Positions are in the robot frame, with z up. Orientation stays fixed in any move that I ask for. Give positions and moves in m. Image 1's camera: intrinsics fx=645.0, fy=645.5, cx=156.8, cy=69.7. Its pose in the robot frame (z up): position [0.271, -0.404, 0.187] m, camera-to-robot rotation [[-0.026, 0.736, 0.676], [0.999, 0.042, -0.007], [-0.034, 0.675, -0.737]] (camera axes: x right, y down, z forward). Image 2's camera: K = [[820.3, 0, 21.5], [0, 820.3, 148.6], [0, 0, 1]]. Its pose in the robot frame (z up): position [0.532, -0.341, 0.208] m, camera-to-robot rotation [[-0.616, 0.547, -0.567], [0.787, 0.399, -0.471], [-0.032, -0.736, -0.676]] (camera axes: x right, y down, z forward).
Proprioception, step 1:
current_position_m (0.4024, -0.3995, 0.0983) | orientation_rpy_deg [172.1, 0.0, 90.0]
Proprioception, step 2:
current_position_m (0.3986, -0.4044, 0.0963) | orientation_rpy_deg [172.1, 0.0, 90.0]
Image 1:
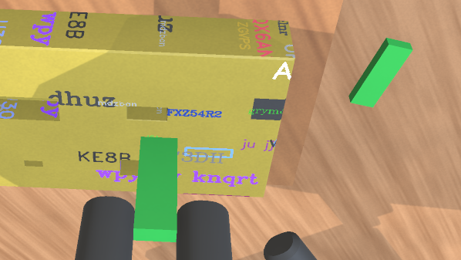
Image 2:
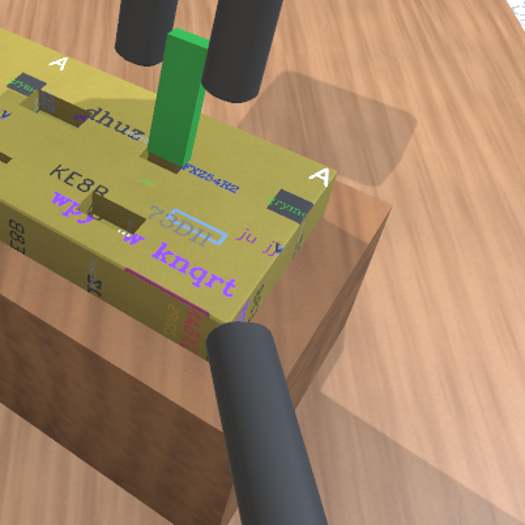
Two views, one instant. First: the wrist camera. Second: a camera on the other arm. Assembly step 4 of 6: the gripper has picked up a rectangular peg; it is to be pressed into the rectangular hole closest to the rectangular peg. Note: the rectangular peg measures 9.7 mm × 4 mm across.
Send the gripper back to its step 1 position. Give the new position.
(0.4024, -0.3995, 0.0983)

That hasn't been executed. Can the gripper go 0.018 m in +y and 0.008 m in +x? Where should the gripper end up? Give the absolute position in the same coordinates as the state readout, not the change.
(0.4066, -0.3864, 0.0963)

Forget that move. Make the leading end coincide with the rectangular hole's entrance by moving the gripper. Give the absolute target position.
(0.3944, -0.4080, 0.0899)
